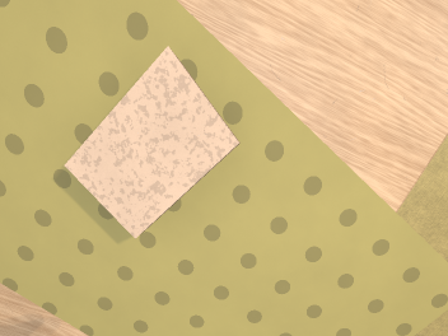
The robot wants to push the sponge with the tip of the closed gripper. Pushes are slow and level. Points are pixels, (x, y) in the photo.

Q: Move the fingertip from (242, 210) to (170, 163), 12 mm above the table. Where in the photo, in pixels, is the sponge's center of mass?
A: (155, 153)

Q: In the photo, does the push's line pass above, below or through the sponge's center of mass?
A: Through it

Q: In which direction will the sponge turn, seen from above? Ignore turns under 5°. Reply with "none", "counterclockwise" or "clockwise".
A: none
